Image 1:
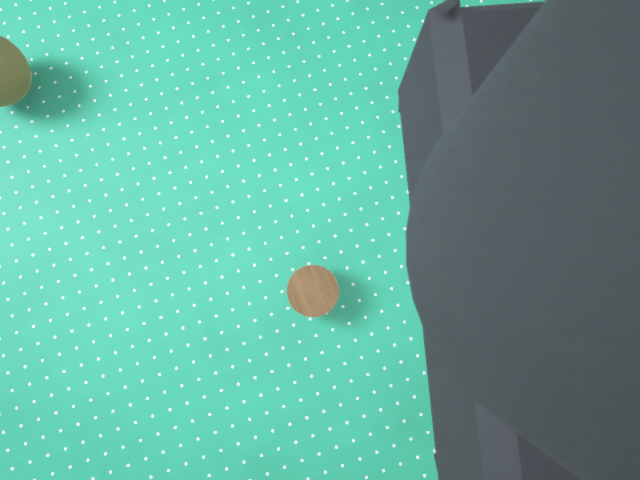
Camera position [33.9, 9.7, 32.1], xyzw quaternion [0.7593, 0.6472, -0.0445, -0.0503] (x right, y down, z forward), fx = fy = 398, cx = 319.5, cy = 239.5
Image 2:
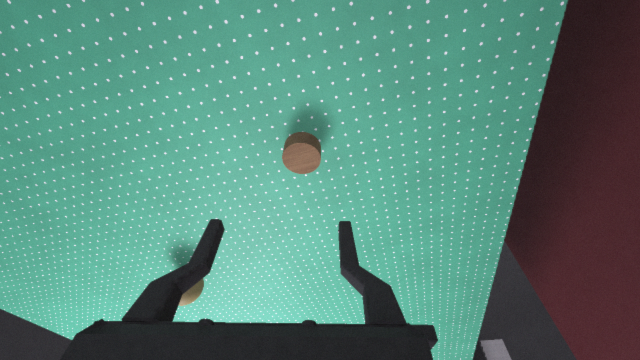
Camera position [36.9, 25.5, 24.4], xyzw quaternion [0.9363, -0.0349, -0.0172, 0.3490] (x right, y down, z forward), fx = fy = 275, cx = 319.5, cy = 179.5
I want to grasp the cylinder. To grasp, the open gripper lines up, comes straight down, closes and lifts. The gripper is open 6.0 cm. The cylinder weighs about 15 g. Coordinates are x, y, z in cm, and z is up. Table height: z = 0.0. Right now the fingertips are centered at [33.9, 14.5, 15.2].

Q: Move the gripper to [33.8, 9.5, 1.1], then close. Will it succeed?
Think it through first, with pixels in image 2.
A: Open fingertips: [274, 149] and [332, 150]
Their height above the table: 1.1 cm
Way in: clear.
The fingers overlap it by 1.0 cm from their tips.
Width at the pads: 3.8 cm
Once gripped, the pads press on it about 5° from head-on.
Weight: about 15 g
Center of mass: [302, 153], 0.4 cm horizontally from the middle of where it's gripped
The pads can hold that.
Answer: Yes.

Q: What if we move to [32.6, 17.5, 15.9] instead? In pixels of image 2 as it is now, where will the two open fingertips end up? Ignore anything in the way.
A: [168, 196] and [306, 197]

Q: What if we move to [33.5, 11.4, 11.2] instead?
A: [246, 209] and [331, 210]

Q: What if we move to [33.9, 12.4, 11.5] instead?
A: [247, 203] and [337, 204]

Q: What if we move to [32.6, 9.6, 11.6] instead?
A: [240, 230] and [321, 231]

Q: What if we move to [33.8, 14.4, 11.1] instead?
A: [240, 176] and [334, 177]

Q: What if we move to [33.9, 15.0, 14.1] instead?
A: [226, 203] and [337, 204]

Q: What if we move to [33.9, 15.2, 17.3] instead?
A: [206, 252] and [340, 253]

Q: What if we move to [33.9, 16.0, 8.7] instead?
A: [243, 134] and [333, 135]
